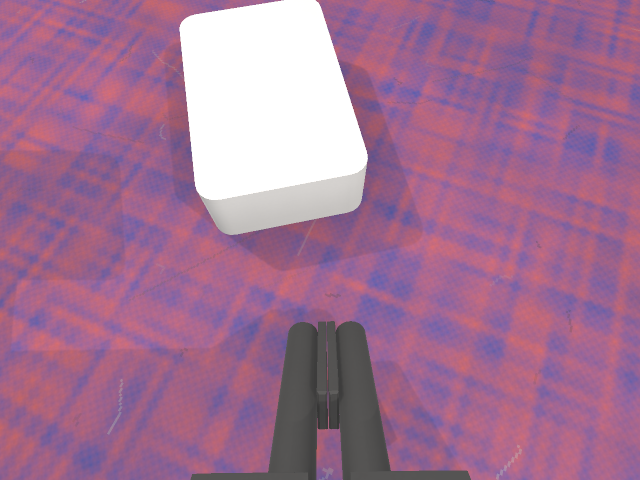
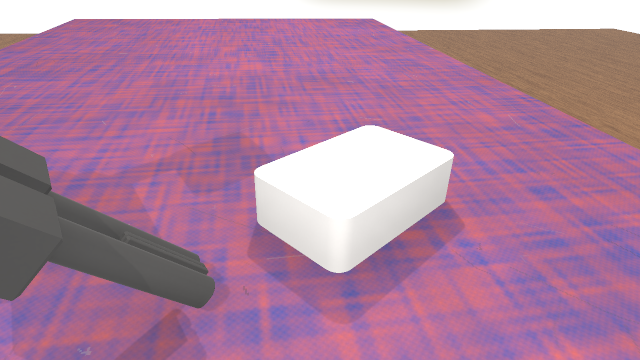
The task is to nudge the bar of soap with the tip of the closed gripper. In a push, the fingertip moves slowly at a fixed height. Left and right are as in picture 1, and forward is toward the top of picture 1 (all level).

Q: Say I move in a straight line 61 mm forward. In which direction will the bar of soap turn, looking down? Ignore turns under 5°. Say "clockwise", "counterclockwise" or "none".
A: counterclockwise
